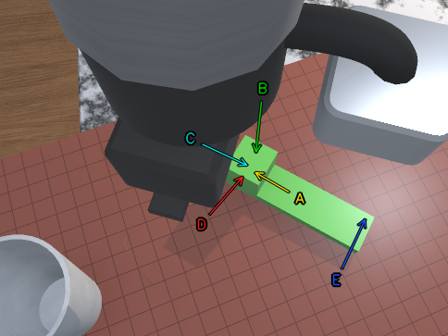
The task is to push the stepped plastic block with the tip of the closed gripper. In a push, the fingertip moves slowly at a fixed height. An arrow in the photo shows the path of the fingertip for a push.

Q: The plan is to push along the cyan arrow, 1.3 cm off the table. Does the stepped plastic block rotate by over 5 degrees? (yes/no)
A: no
